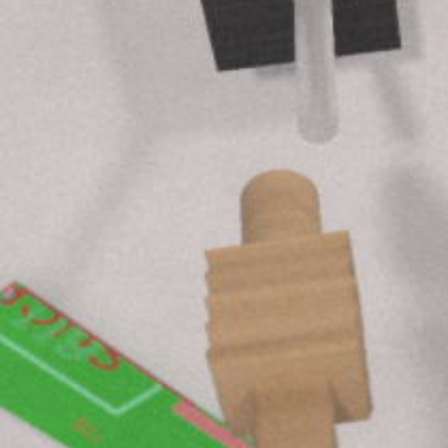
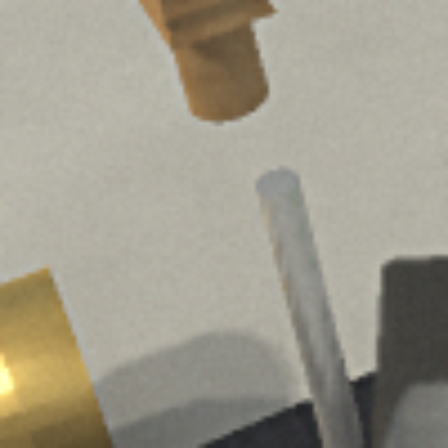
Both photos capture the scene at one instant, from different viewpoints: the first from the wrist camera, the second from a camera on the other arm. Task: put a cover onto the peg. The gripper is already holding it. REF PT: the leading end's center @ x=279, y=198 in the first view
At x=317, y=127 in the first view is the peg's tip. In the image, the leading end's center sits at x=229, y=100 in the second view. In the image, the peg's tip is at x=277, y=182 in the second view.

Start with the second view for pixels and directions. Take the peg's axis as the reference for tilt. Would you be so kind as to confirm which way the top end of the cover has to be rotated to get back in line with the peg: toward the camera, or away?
Toward
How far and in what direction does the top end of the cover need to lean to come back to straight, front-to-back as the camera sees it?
2.1° toward the camera
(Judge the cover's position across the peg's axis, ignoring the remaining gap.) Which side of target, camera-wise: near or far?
Near.
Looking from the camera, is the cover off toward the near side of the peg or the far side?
Near side
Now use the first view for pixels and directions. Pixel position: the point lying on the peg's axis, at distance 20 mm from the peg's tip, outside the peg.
x=322, y=232
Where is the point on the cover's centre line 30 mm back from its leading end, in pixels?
x=292, y=387
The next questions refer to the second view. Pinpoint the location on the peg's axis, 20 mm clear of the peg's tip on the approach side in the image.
x=243, y=52
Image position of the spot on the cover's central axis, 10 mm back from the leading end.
x=210, y=29
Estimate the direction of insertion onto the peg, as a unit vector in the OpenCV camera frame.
[0.10, 0.82, 0.56]
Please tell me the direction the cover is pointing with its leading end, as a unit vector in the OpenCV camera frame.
[0.12, 0.84, 0.53]
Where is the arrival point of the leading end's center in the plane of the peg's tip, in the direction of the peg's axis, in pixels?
x=259, y=213
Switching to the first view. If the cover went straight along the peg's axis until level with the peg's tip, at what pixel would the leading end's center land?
x=278, y=107
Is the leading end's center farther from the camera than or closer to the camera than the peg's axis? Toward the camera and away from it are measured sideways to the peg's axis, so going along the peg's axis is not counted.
closer
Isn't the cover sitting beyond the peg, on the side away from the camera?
No
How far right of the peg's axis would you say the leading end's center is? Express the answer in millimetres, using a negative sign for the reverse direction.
-5.0
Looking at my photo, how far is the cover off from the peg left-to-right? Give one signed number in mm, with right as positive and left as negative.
-5.0 mm
